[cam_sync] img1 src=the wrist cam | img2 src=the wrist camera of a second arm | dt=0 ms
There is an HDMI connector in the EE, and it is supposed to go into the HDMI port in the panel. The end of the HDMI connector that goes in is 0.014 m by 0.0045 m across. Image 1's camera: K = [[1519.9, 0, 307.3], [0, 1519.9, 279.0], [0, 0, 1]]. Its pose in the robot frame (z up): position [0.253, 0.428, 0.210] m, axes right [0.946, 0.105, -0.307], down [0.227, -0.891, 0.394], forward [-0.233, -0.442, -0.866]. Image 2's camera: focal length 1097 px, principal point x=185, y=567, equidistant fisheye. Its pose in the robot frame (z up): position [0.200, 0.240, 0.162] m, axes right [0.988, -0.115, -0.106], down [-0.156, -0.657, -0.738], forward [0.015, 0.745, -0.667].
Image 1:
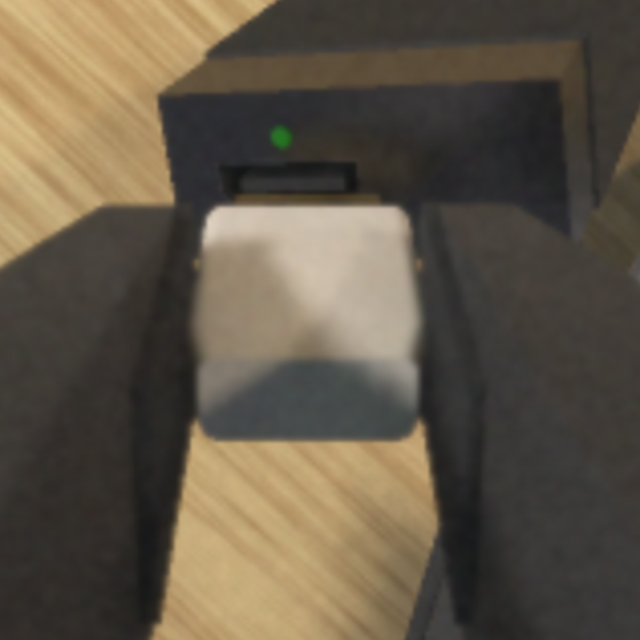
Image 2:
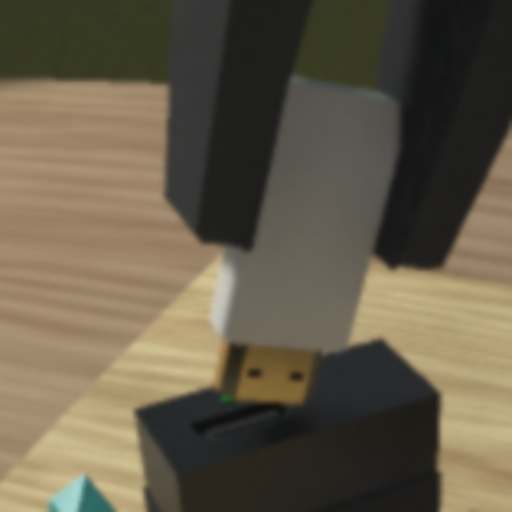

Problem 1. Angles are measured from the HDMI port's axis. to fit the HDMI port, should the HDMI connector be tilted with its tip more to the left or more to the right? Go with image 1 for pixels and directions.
right
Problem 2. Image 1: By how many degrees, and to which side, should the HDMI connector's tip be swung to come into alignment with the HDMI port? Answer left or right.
18 degrees, right
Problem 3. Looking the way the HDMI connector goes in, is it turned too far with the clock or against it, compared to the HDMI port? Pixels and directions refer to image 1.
With it
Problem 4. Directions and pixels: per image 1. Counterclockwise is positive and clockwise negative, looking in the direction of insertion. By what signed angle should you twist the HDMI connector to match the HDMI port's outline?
+7°
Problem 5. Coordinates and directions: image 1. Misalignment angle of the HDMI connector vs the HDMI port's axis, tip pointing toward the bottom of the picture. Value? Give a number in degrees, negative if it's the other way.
4
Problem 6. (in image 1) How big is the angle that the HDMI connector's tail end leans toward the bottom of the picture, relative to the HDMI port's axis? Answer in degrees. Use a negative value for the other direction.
-4
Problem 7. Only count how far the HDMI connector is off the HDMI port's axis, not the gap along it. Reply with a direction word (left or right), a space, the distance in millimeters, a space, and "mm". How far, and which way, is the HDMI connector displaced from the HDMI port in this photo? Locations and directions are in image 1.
right 3.2 mm
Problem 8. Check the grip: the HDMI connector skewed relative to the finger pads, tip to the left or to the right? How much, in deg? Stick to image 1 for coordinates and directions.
0°
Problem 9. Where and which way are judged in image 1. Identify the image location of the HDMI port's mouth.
x=289, y=187
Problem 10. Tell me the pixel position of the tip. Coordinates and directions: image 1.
x=307, y=214
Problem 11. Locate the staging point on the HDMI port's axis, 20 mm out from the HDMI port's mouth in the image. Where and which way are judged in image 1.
x=219, y=262
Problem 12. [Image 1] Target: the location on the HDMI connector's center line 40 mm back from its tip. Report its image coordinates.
x=307, y=377
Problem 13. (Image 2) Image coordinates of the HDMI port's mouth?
x=242, y=418
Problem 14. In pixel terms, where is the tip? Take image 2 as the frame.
x=264, y=395
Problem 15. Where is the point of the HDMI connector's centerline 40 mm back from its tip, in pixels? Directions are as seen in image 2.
x=329, y=118
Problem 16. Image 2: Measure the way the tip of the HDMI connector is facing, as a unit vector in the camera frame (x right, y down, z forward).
[-0.18, 0.82, 0.55]
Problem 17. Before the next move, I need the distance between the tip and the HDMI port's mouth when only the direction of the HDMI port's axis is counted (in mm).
3.9 mm
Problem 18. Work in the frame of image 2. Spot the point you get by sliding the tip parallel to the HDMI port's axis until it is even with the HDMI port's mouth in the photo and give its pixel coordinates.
x=266, y=418
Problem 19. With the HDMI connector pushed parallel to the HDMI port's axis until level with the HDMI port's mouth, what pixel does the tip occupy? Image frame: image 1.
x=319, y=201
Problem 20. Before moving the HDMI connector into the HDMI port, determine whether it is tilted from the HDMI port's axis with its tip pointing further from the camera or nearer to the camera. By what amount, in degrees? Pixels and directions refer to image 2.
Nearer, 9°
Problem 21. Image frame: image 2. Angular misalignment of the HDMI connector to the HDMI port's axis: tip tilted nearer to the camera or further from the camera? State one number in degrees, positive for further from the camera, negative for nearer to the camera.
-9
